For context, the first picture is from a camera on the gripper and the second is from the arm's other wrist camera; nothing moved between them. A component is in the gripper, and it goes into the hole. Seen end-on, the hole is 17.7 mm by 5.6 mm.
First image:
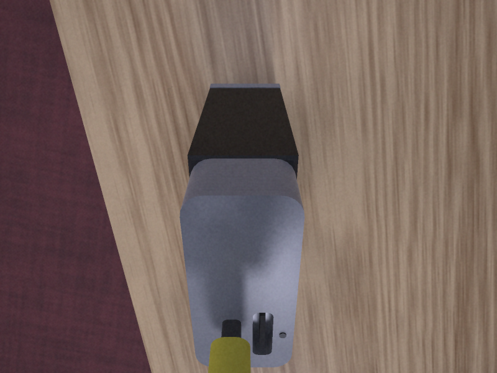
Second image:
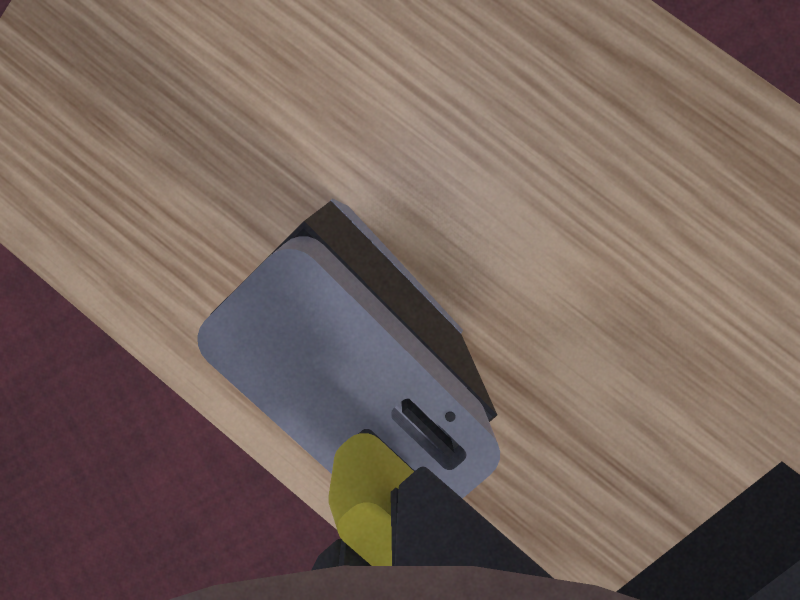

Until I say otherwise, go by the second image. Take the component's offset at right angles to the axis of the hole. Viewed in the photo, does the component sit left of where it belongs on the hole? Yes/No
Yes
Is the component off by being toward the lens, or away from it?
Away from the lens, 3.1 mm.
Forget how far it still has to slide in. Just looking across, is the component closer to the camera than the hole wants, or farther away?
farther away
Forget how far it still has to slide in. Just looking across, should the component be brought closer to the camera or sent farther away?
closer
